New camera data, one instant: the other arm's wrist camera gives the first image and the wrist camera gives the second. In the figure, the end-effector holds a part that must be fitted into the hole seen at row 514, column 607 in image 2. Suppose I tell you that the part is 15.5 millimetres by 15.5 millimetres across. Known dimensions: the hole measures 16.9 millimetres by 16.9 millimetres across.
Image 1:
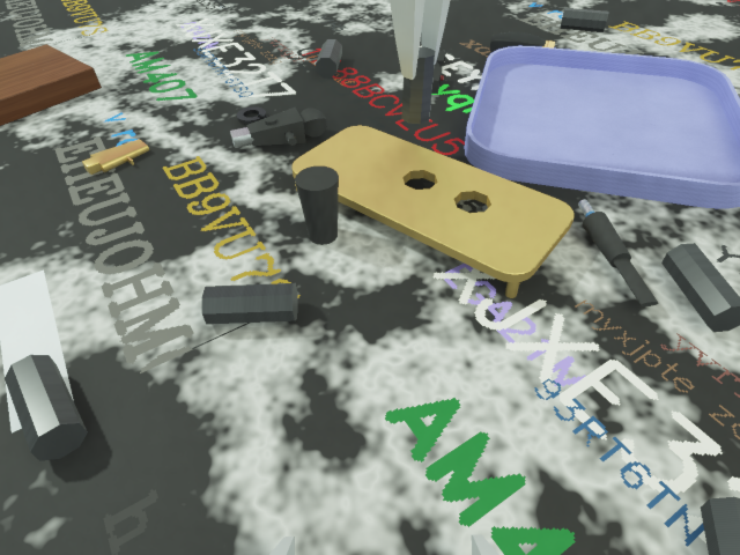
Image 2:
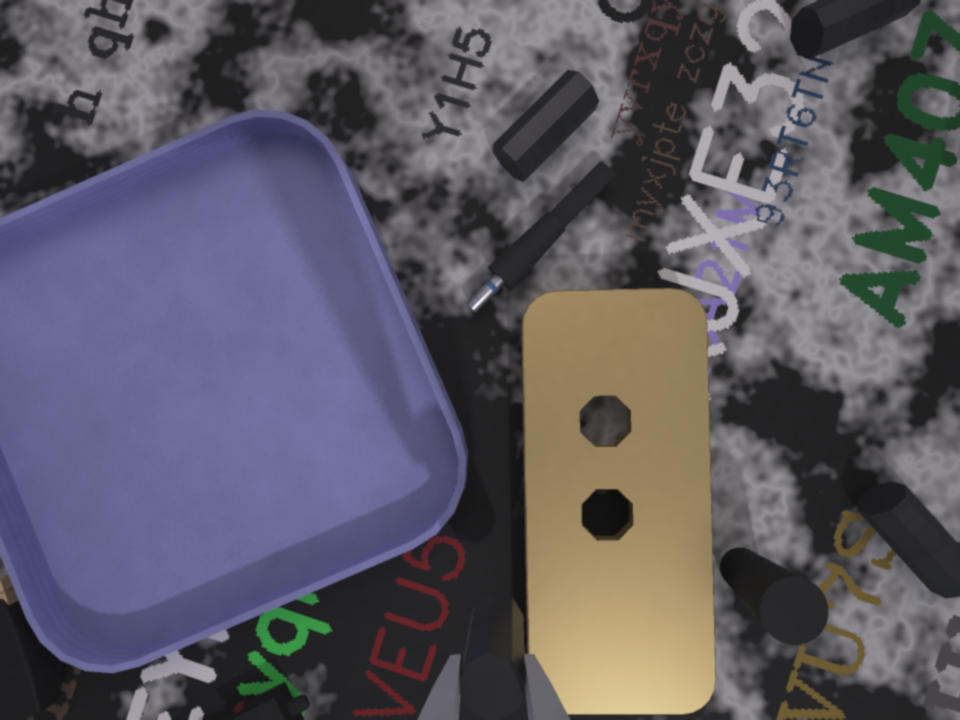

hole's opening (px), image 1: [420, 179]
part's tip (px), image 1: [415, 117]
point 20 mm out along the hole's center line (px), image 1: [421, 145]
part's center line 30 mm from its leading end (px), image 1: [419, 64]
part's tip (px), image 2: [496, 618]
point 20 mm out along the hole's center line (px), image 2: [621, 533]
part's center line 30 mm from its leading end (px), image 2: [492, 672]
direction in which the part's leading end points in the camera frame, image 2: [0.06, 0.02, 1.00]
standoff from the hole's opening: 10 mm
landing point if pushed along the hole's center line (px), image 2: [496, 604]
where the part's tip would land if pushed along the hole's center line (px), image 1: [415, 132]
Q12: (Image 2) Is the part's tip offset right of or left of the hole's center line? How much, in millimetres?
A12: left, 44 mm
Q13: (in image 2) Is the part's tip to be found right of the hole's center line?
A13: no
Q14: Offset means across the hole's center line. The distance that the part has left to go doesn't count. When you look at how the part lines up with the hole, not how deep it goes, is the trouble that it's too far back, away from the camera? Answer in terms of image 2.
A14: Yes
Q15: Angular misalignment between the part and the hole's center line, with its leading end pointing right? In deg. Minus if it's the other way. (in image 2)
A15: 2
